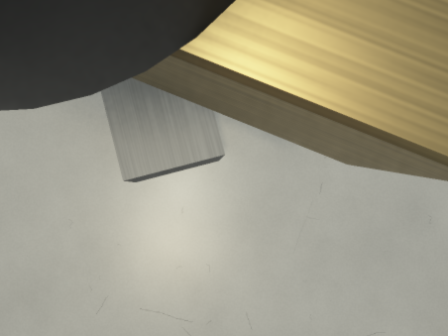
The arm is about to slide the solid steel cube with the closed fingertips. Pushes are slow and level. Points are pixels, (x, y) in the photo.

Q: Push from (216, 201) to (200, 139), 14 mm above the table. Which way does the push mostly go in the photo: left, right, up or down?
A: up

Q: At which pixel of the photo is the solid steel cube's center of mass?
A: (164, 124)

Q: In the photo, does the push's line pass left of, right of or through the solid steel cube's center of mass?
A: Right of it

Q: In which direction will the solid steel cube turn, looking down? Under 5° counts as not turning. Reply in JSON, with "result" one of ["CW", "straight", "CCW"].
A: {"result": "CCW"}
